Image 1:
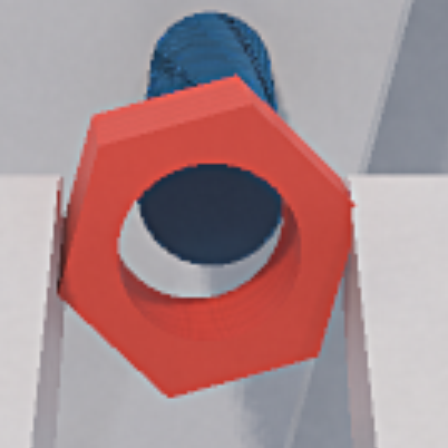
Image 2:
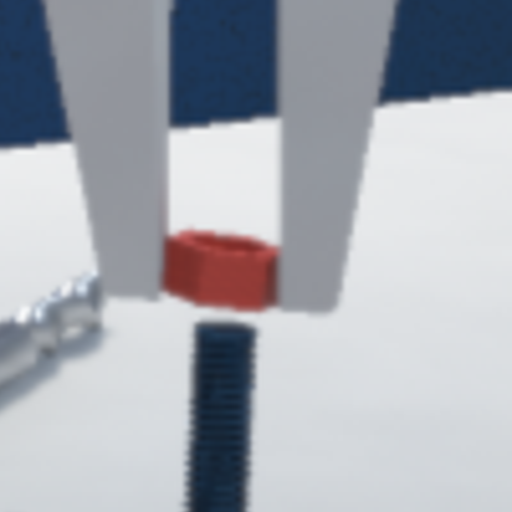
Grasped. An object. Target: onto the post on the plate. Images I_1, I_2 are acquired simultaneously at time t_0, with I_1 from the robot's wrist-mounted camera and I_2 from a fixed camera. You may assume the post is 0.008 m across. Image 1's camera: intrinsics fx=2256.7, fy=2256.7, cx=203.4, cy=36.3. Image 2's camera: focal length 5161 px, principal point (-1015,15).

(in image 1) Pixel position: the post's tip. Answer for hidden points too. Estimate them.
(211,195)
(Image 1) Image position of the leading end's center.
(196,214)
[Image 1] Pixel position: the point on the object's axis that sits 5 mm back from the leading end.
(206,242)
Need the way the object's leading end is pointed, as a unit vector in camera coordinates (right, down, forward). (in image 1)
[-0.09, -0.19, 0.98]
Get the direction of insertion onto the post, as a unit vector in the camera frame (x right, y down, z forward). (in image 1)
[0.00, -0.20, 0.98]
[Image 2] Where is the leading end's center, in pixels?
(219,298)
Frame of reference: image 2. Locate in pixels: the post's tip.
(225,326)
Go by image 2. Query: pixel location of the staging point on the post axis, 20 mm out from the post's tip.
(233,160)
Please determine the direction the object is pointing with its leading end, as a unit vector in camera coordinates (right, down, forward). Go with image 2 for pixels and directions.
[-0.10, 0.98, 0.17]
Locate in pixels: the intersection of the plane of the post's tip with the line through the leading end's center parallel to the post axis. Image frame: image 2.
(218,325)
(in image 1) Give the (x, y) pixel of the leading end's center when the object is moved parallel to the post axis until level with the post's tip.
(196,197)
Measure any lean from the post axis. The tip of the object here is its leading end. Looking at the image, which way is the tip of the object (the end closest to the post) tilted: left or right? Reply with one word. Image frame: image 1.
left
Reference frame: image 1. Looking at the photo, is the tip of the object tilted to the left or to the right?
To the left.
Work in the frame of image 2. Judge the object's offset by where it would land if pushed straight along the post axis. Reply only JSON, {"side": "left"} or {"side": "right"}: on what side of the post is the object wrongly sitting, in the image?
{"side": "left"}
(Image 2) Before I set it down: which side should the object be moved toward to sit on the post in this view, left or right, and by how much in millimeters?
Right, 1 millimeter
